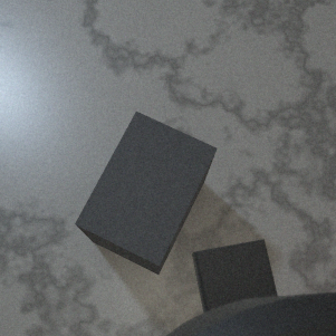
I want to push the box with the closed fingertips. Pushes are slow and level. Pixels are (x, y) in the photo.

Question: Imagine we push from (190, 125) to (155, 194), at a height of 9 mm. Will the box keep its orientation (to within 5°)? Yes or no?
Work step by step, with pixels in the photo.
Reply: In the photo, it goes mostly down.
The center of mass is at (148, 200). Projected to the push's height, it's at (149, 209).
The push's line passes through the center of mass.
Pushing down, through the center of mass, slides it with almost no turn.
Answer: Yes
